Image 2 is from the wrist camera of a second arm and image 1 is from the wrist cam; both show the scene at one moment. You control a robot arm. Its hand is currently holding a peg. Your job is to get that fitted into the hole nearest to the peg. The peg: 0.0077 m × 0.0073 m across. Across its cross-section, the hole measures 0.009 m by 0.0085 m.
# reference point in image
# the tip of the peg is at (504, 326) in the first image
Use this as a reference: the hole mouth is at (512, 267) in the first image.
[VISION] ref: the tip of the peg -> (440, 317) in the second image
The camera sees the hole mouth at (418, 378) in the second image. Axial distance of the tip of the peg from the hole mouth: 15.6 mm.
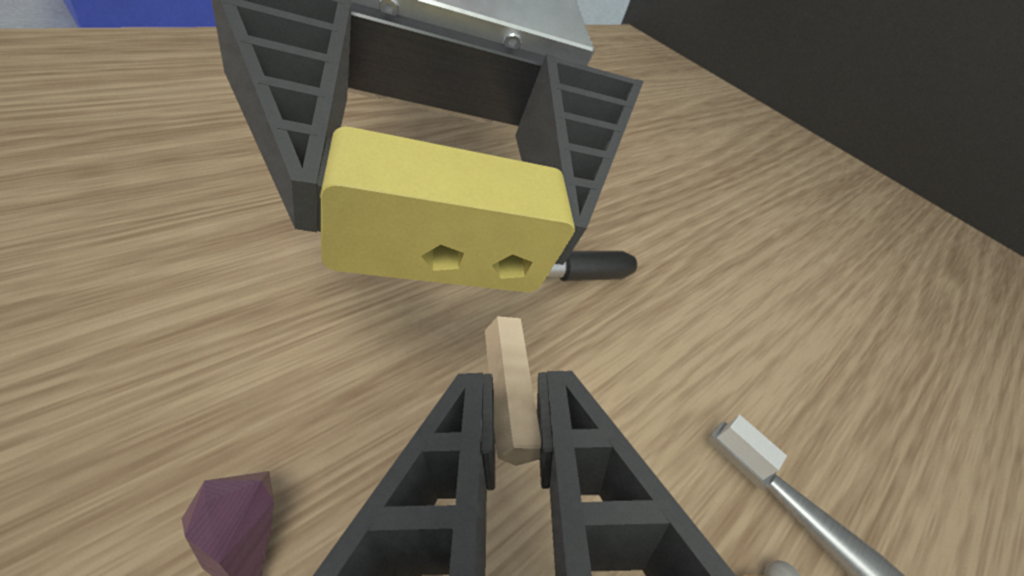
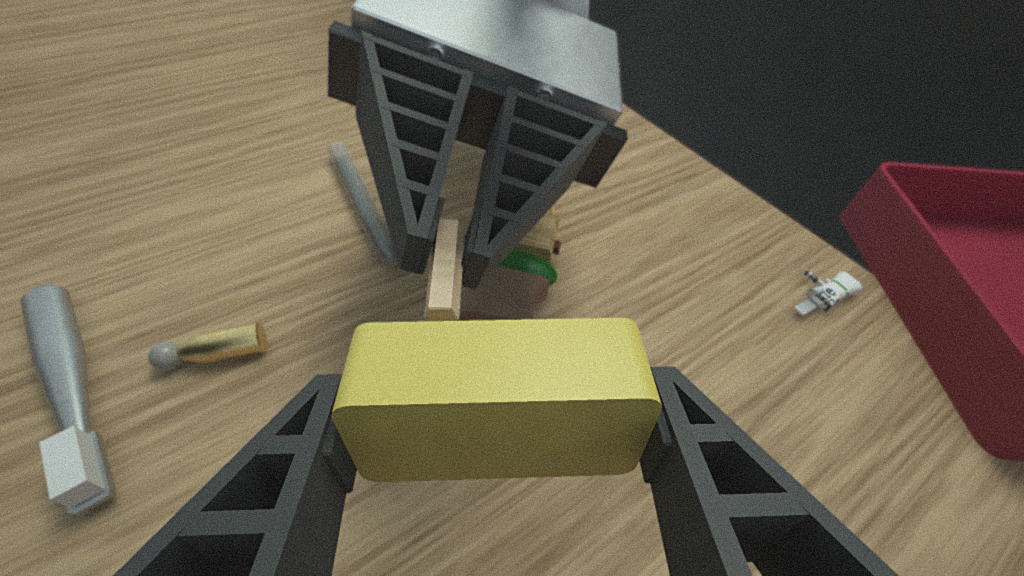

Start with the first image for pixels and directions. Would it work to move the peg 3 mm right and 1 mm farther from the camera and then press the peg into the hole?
No. Swing the peg's rear end 8.5° farther from the camera, pivoting on its tip. Turn it 19.6° clockwise, as seen from its rear end. Then make that move, and guide it straight in.
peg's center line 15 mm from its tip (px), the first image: (513, 391)
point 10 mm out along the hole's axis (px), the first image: (516, 305)
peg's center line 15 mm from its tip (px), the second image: (445, 264)
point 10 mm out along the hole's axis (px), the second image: (423, 337)
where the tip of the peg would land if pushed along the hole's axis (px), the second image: (434, 377)
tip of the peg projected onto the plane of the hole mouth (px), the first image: (498, 265)
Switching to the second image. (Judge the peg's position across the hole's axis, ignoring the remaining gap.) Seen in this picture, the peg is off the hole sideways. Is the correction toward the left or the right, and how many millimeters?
Toward the left, 3 mm
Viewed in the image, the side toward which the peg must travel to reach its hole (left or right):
Left
